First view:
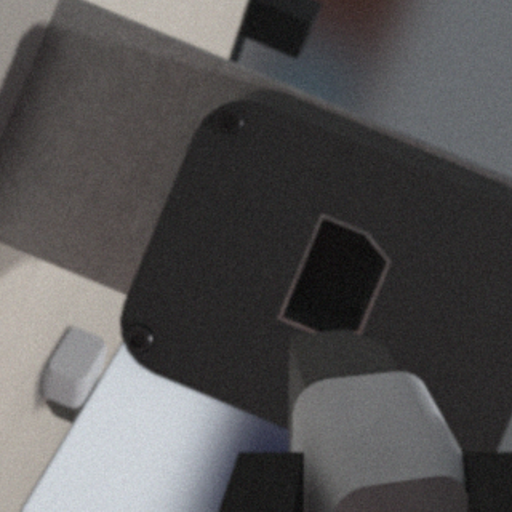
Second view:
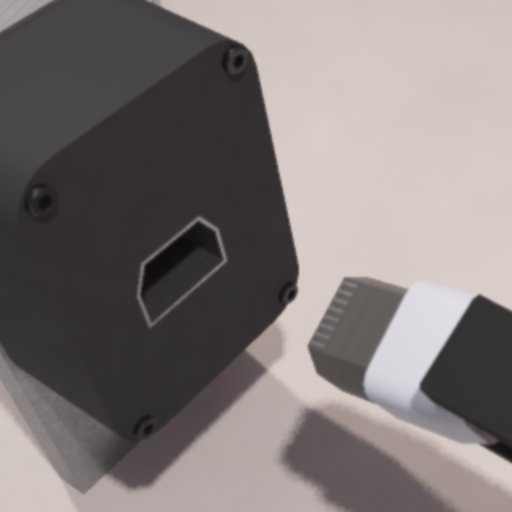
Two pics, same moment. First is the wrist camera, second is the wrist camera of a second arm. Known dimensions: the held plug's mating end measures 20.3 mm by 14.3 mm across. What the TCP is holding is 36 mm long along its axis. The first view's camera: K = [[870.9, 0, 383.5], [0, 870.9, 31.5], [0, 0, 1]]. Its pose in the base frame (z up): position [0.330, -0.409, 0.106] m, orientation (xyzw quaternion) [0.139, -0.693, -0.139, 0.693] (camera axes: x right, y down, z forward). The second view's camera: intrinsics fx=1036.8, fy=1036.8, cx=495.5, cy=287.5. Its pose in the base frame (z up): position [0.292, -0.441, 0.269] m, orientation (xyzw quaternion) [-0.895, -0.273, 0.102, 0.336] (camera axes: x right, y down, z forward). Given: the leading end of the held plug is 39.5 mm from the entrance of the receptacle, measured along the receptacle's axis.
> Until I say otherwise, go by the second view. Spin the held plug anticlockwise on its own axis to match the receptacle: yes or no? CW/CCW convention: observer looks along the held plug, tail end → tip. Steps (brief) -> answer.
Across its tip, its midline runs from x=319, y=376 to x=370, y=280
Matched to the receptacle, that would run from x=310, y=364 to x=379, y=292
So it's rolled about 23° anticlockwise
Answer: no
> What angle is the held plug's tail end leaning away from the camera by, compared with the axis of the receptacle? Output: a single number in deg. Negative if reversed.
-13
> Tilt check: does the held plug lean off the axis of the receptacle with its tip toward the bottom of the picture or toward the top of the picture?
down
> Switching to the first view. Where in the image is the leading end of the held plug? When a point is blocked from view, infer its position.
x=337, y=395
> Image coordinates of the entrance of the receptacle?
x=337, y=281
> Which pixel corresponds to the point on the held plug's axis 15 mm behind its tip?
x=358, y=454
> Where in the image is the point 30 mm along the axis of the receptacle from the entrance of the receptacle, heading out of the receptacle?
x=327, y=336
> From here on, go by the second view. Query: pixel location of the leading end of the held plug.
x=345, y=327
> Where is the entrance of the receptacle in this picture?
x=180, y=267
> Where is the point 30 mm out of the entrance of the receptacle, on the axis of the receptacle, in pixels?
x=294, y=333
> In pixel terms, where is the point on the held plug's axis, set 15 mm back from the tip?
x=407, y=348
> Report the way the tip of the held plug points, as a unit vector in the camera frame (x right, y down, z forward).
[-0.81, -0.23, 0.55]
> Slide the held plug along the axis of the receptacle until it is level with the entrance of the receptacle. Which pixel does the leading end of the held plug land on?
x=191, y=240
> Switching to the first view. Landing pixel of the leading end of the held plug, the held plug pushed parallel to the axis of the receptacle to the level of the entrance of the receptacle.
x=348, y=309
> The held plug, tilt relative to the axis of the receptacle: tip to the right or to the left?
left
